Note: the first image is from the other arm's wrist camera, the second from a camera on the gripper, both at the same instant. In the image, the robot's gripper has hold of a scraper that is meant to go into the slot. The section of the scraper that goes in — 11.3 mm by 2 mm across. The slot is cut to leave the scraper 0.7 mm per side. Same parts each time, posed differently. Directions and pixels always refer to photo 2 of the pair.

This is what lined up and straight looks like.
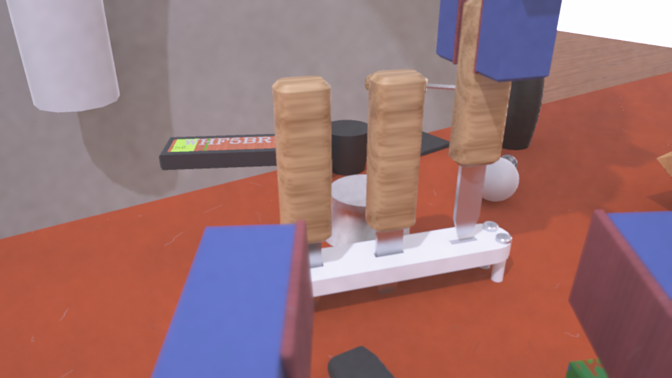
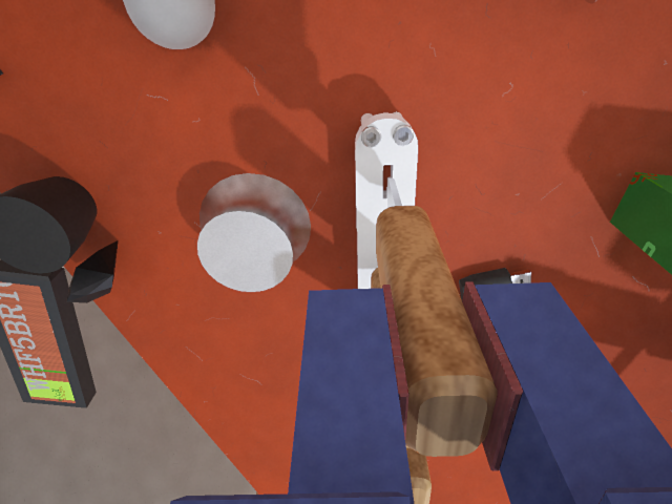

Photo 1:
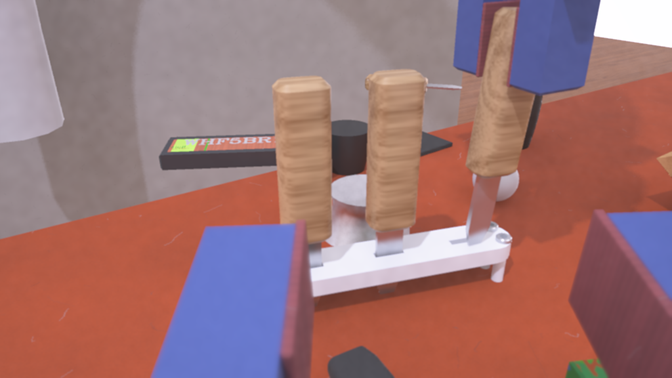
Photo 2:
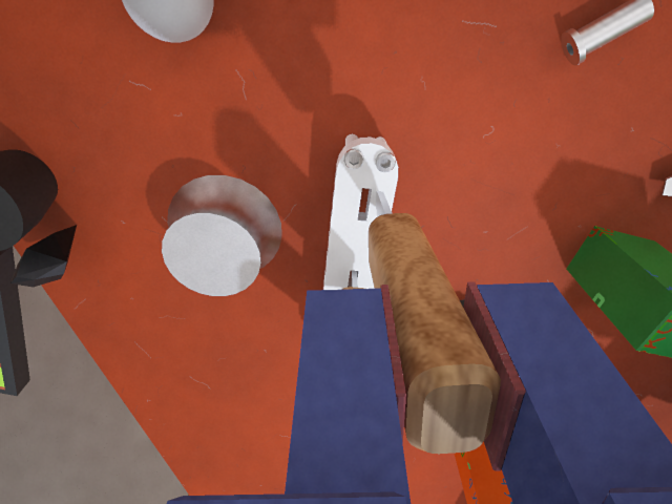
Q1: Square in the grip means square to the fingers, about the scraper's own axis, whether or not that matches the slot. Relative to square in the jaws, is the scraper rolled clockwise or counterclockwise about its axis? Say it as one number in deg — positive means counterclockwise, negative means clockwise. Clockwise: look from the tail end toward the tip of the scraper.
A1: 0
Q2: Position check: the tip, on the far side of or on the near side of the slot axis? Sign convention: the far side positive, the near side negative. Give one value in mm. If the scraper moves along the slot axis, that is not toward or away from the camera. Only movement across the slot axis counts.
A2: -1
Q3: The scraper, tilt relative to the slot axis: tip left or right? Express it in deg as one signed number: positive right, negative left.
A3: -3
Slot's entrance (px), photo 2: (364, 205)
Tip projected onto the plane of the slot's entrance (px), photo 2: (377, 199)
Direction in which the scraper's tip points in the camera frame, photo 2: [-0.04, -0.49, 0.87]
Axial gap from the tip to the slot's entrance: 0 mm
